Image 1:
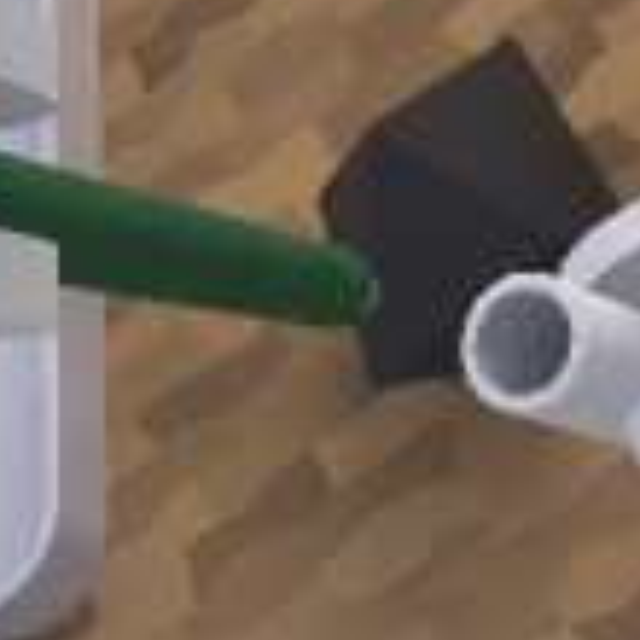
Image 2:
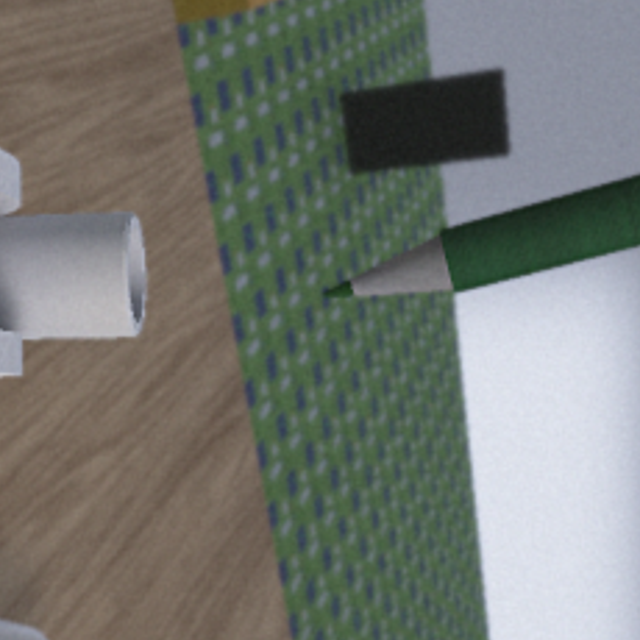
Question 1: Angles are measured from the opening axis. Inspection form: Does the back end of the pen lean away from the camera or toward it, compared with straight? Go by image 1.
The back end leans 16° toward the camera.
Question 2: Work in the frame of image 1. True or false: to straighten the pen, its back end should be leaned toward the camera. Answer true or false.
false
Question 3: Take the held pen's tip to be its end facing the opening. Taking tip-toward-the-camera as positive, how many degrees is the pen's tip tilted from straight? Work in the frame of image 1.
-16 degrees
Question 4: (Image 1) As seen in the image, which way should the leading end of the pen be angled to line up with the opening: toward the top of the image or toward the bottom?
bottom
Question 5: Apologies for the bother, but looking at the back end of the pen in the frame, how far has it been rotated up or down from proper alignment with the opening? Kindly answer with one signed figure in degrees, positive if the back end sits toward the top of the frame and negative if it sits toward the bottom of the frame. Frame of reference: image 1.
-2°
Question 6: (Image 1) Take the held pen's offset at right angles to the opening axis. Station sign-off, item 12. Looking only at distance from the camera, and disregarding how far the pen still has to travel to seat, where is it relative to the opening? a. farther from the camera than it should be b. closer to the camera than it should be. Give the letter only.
a
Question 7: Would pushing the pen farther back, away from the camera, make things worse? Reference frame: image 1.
Yes
